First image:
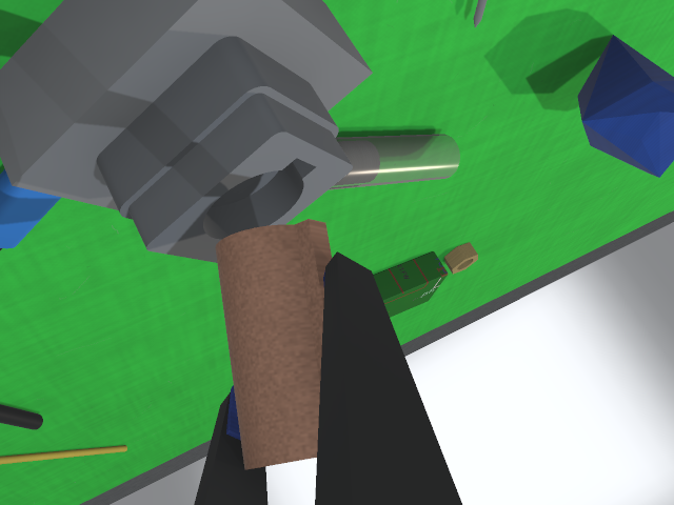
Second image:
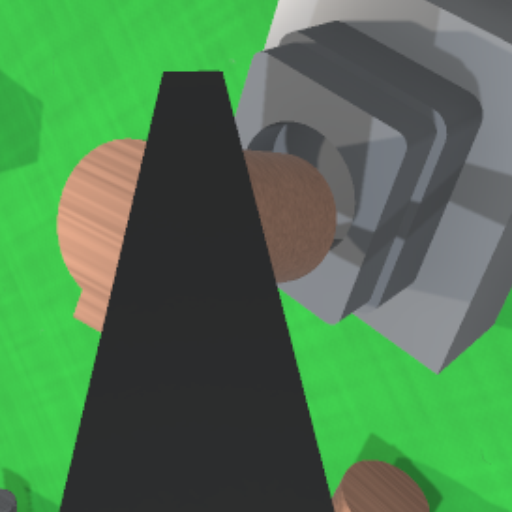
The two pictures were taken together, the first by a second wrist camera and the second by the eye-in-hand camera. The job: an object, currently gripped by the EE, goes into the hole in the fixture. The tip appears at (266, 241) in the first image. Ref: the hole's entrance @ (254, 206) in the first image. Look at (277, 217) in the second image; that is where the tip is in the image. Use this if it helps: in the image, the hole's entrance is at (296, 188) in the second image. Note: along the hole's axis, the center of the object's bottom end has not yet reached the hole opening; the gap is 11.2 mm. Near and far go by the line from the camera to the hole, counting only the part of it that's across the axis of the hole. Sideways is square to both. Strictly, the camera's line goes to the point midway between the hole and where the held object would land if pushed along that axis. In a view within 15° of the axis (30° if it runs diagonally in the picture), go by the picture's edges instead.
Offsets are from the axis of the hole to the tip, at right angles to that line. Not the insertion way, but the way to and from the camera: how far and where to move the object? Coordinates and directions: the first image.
4 mm farther from the camera

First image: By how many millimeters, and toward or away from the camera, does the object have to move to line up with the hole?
4 mm away from the camera.

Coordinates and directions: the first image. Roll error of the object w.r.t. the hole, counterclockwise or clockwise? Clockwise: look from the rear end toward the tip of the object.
counterclockwise

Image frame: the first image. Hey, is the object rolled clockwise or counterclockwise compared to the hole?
counterclockwise

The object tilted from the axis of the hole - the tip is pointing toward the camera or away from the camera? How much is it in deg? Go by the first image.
7° toward

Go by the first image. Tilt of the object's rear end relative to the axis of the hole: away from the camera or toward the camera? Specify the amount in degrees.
7° away

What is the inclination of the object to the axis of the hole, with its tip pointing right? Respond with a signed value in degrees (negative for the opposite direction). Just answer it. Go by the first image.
19

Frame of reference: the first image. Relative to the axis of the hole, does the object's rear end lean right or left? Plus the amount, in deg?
19° left
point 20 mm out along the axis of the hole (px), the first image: (292, 275)
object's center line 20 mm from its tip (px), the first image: (279, 327)
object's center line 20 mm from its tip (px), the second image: (224, 219)
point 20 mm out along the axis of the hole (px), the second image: (230, 219)
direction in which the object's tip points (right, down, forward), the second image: [0.45, 0.10, 0.89]
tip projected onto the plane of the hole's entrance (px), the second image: (312, 199)
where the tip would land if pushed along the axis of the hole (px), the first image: (245, 203)

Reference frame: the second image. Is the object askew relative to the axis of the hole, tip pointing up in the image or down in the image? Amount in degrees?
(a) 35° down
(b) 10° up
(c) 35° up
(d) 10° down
d

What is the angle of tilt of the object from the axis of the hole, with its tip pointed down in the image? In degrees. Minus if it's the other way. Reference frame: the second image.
10
